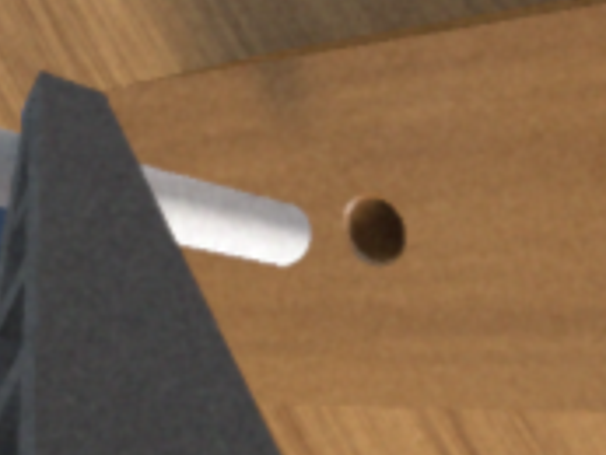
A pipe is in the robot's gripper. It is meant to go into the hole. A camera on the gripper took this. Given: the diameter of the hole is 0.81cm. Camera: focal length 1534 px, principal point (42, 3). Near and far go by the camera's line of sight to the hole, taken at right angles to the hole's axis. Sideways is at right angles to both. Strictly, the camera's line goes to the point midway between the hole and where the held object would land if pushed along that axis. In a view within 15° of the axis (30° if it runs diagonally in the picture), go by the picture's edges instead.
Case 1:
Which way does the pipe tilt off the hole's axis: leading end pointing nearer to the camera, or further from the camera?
further
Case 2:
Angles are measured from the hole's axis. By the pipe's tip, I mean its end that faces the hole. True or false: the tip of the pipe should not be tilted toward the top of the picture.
False
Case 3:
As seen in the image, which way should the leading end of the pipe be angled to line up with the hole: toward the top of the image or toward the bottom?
top
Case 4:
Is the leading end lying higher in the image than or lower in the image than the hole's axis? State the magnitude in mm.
3.5 mm higher
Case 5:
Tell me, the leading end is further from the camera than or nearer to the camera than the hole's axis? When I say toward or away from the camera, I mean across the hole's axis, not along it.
further
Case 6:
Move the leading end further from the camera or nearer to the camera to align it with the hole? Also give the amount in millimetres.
5.6 mm nearer
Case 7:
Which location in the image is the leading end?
(283, 233)
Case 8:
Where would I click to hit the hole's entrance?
(373, 230)
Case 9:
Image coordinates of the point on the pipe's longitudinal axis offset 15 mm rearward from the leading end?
(214, 217)
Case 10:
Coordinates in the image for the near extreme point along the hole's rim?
(399, 220)
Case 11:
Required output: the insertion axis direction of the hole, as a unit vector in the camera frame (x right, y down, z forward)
[0.69, -0.11, 0.72]
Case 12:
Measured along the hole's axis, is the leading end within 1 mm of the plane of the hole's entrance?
no
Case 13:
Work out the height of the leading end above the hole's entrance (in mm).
9.6
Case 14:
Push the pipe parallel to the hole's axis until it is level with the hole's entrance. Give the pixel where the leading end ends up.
(327, 217)
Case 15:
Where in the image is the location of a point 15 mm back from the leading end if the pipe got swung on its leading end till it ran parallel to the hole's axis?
(207, 262)
